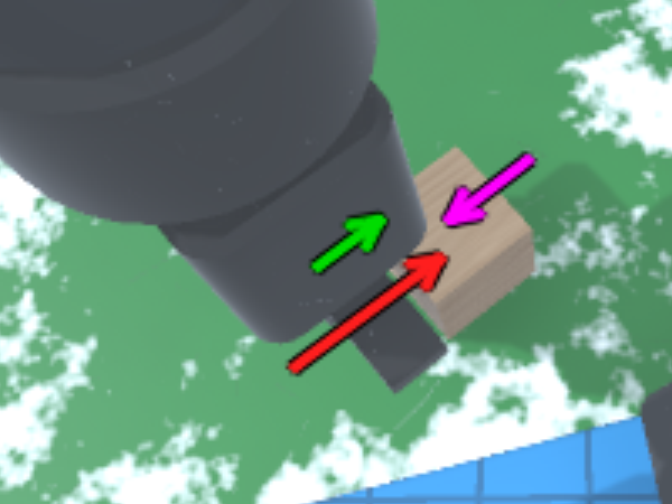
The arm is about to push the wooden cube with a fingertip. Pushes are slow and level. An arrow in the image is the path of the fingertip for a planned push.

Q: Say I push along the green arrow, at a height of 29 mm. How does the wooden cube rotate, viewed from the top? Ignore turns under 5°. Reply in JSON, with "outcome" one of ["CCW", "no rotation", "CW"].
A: {"outcome": "CW"}
